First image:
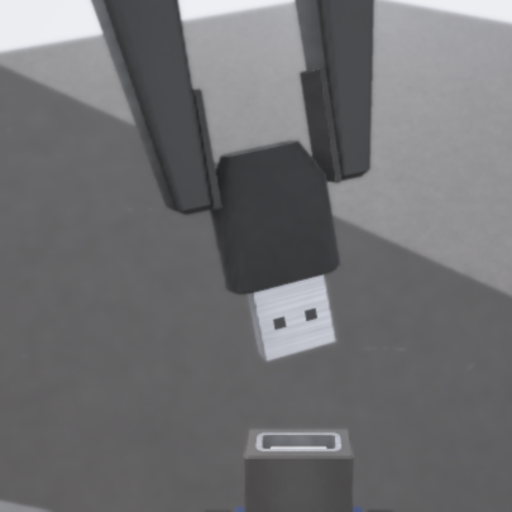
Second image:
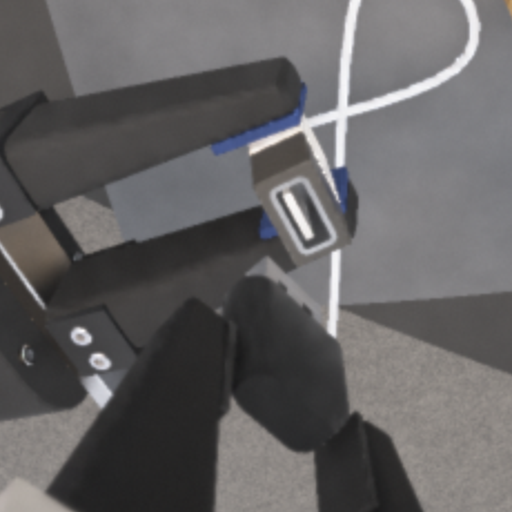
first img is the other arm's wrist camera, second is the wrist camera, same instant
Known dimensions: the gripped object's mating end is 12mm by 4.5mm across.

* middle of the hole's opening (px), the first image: [298, 442]
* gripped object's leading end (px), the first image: [297, 348]
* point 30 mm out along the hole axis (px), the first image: [298, 274]
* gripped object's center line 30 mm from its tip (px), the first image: [263, 167]
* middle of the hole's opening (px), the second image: [303, 216]
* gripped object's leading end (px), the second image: [283, 290]
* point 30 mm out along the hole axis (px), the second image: [326, 321]
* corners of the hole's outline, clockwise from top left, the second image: [274, 193], [302, 180], [332, 238], [305, 250]
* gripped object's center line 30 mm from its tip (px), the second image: [282, 400]
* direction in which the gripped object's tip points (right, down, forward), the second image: [0.05, -0.18, 0.98]
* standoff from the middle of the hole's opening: 19.0 mm
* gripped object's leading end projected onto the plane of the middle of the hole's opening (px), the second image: [274, 228]
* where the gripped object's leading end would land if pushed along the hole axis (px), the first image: [297, 456]
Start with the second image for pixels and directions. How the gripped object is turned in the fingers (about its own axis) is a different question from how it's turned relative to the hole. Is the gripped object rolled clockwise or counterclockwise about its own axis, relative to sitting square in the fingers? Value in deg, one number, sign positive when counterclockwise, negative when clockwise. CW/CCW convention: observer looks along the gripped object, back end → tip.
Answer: -5.8
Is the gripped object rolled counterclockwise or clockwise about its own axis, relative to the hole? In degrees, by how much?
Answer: counterclockwise, 17.8 degrees
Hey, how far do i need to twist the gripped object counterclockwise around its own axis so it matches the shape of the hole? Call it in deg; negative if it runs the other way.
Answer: -17.8
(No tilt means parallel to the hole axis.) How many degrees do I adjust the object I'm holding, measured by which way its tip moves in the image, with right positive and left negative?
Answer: -3.2°
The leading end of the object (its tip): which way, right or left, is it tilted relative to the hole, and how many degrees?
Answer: Right, 3.2°
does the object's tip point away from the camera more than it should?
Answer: yes
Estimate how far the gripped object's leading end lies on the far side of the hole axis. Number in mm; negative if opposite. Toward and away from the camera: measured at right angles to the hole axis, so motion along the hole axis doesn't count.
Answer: 1.3
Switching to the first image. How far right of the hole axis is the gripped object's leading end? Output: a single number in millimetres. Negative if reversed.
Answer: -0.2
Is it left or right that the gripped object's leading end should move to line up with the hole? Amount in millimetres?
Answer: right, 0.2 mm
